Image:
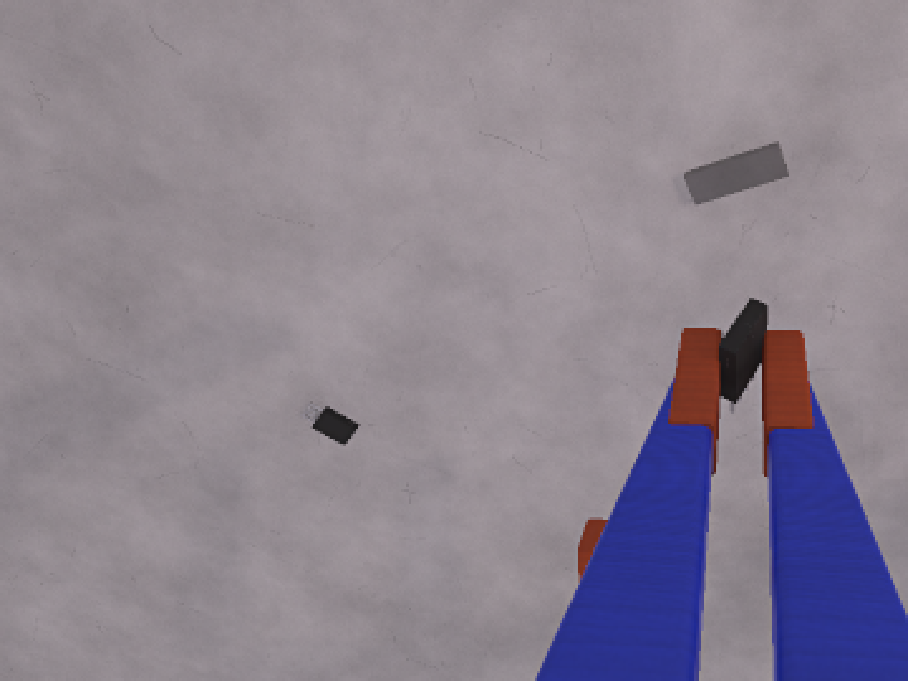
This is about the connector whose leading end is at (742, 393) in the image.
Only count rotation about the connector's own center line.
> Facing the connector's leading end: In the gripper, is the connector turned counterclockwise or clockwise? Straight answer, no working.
counterclockwise
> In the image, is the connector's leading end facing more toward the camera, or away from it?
away
